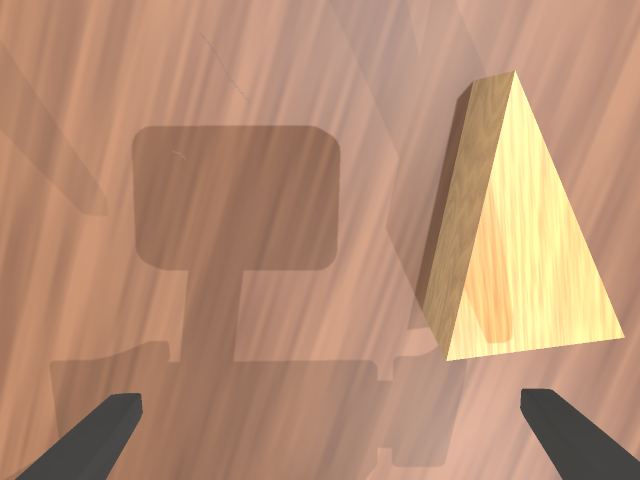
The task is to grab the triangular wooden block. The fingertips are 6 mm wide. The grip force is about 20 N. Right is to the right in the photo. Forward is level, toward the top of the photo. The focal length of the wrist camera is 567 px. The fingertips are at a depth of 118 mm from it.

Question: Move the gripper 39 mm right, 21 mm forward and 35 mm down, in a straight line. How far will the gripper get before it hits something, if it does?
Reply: About 22 mm

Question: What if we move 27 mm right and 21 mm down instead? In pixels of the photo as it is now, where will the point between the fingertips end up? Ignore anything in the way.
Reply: (441, 359)

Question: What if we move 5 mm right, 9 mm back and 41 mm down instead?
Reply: (346, 359)

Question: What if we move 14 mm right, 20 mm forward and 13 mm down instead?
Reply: (392, 292)

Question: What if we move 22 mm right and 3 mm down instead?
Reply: (433, 395)
